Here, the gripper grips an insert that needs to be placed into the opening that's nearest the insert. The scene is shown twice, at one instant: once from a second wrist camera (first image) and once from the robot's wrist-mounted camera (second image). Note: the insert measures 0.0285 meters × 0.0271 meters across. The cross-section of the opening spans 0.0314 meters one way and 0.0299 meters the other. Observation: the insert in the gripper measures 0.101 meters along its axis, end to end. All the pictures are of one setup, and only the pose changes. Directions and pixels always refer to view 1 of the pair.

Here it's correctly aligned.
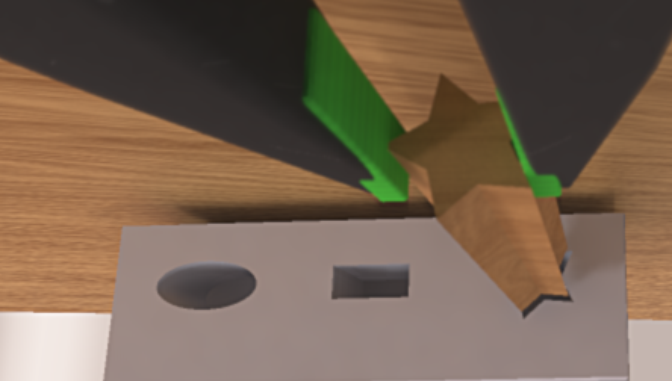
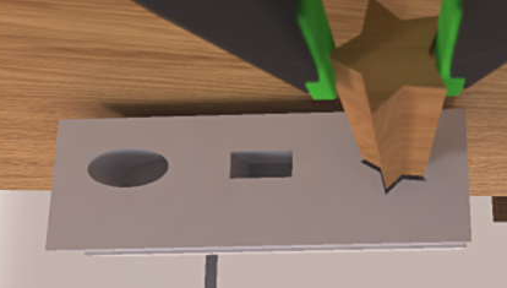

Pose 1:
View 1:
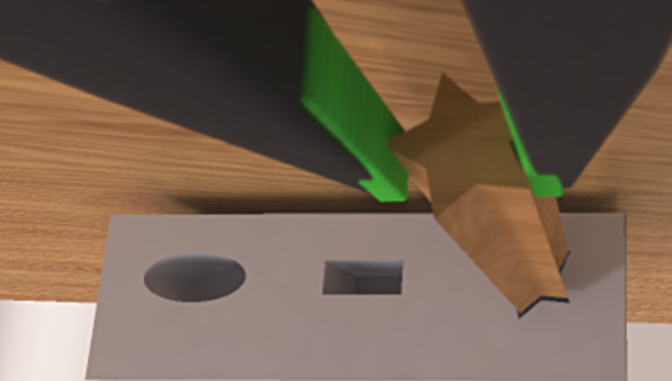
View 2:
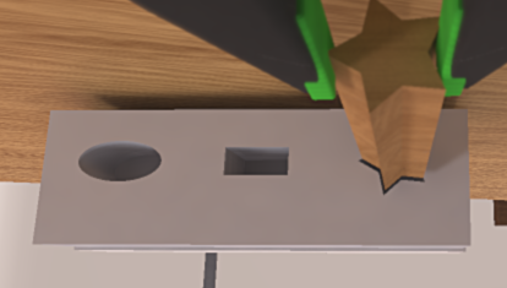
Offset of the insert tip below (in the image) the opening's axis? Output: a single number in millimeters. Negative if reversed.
-0.6
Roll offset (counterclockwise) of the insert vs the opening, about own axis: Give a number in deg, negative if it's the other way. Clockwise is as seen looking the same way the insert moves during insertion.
0
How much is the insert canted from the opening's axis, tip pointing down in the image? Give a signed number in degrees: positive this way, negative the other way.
0
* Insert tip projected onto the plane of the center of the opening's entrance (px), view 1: [535, 275]
